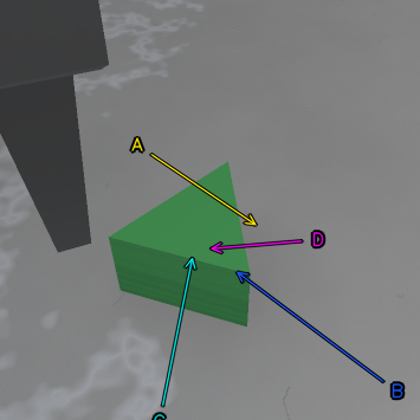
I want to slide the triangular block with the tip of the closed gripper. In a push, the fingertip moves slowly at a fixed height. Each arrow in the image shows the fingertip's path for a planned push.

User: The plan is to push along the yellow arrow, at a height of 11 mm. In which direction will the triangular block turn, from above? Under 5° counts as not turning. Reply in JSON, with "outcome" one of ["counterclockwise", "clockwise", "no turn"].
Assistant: {"outcome": "clockwise"}
